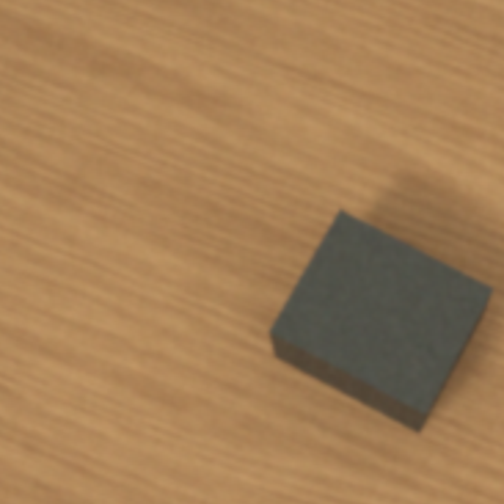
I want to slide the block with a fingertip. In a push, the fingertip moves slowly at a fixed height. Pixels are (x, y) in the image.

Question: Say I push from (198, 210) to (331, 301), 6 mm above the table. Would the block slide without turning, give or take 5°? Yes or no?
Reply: Yes
